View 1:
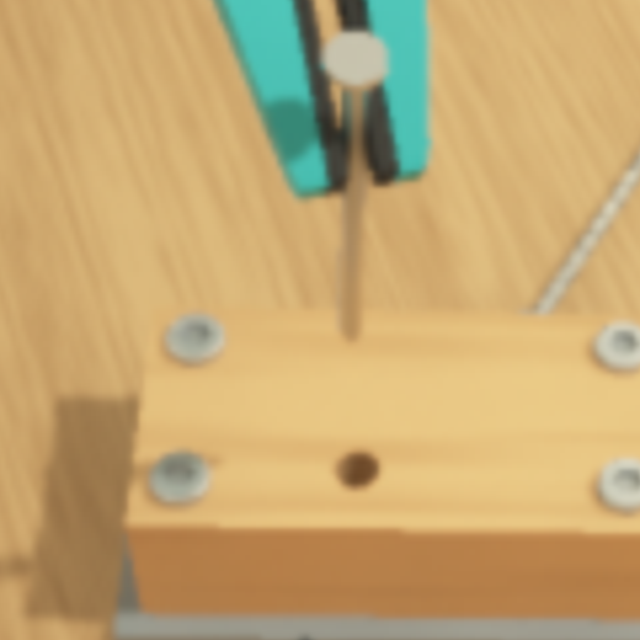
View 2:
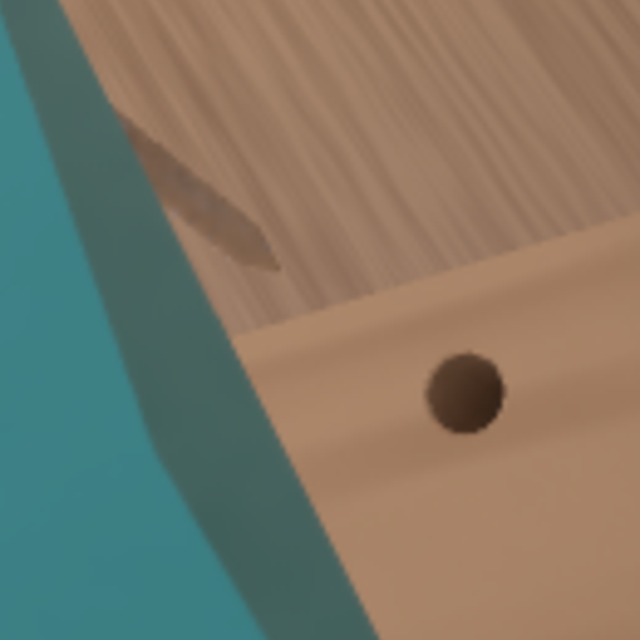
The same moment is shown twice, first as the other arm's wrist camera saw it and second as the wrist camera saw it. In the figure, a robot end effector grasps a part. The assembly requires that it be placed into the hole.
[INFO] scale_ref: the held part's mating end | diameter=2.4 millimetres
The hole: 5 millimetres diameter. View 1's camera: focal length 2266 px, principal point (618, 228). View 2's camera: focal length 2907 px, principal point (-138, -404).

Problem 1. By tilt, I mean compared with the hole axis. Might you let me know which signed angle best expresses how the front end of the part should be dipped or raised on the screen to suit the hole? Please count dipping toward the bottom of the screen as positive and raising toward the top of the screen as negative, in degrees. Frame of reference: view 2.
-6°

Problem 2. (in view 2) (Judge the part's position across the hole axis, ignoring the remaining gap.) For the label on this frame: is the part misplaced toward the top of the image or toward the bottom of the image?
Top

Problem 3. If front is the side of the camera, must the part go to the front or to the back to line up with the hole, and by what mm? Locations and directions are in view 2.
To the front, 0.7 mm.

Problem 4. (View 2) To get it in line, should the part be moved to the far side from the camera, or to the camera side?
To the camera side, 0.7 mm.

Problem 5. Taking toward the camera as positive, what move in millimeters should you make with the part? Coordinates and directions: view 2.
0.7 mm

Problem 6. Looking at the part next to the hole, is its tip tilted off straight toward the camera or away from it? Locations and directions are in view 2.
Its tip is tilted off toward the camera.

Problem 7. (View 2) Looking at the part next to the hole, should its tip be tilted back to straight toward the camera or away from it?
Its tip should be tilted back away from the camera.

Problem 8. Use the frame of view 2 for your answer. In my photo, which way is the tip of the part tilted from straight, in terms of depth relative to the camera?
Toward the camera
